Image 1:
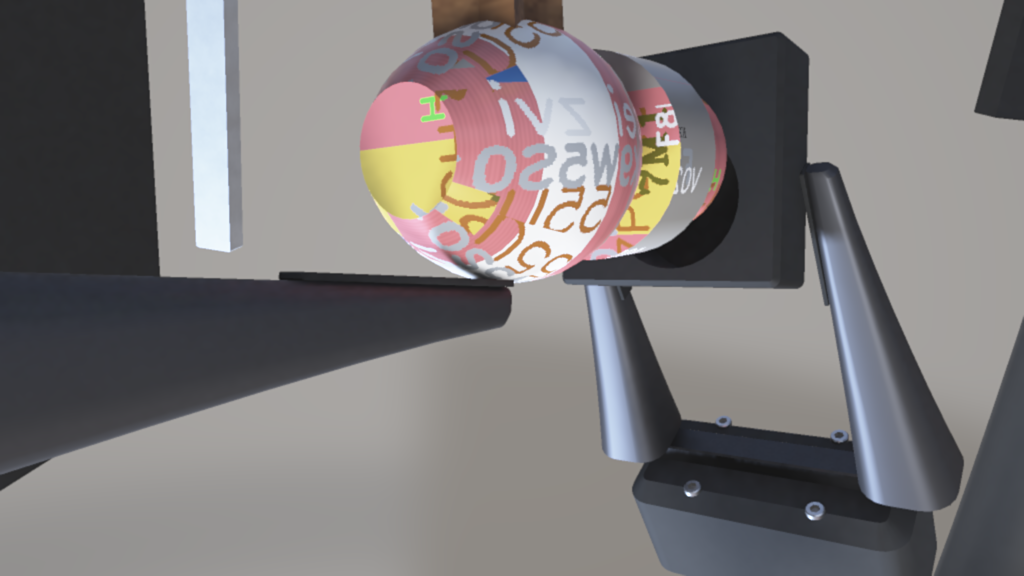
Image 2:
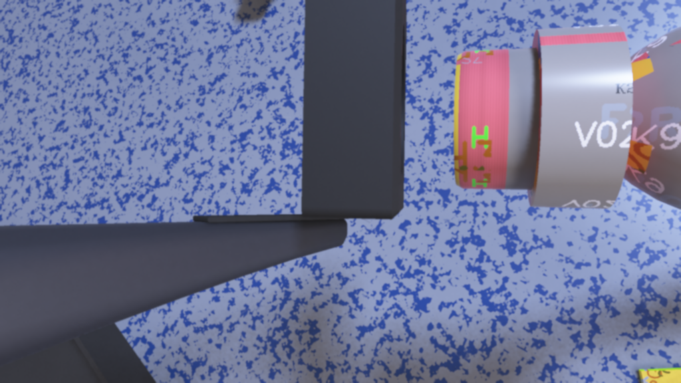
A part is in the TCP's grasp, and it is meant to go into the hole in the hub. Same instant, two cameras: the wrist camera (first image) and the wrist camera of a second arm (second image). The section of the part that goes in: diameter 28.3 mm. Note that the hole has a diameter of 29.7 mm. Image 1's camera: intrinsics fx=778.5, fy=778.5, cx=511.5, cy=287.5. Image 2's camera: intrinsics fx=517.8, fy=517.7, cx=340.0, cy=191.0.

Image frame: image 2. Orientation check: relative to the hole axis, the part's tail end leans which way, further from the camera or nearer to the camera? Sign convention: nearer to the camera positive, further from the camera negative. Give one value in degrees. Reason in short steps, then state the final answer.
Leading end at (457, 121)
30 mm back along its center line: (616, 118)
If it were straight, that would be at (609, 120)
The difference has a component of 7.7 px nearer to the camera
At about 1.91 px/mm, that's 7.7 / 1.91 = 4.0 mm
Its tail end leans asin(4.0 / 30) = 8° that way, so its leading end points further from the camera
=> 8

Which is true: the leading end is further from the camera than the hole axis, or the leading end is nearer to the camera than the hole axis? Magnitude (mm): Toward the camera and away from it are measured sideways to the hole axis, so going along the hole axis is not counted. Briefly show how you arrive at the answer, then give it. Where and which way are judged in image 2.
Image 2: leading end at (457, 121), hole at (403, 101)
Image 1: leading end at (660, 158), hole at (671, 198)
Let g be the gap along the axis, d the offset away from image 2's camera, and s the offset downward in image 2
s ≈ 4.1 mm
In image 2 it looks 11.4 mm out along the axis: 1.0 g + 0.02 d = 11.4
In image 1 it looks -7.1 mm across the axis (down is positive): -0.91 d - 0.42 s = -7.1
Solving: g = 11.3 mm, d = 5.9 mm
=> Further, 5.9 mm

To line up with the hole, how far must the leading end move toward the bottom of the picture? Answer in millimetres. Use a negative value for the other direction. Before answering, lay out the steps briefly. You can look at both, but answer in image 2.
Leading end at (457, 121), hole at (403, 101)
Gap along the axis ≈ 11.3 mm
Pushed straight in, it lands at (403, 121)
Its miss has a component of 20.1 px toward the bottom of the picture
Scale that way ≈ 4.9 px/mm
Offset = 20.1 / 4.9 = 4.1 mm
=> -4.1
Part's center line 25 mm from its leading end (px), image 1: (595, 157)
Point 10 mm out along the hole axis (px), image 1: (649, 193)
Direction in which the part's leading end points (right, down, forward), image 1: [0.60, -0.12, 0.79]
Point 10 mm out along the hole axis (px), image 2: (454, 100)
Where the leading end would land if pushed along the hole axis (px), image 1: (685, 166)

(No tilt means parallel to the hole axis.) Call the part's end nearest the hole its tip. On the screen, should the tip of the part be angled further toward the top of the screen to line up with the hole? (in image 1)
No

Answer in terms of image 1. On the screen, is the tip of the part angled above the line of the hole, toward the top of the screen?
Yes
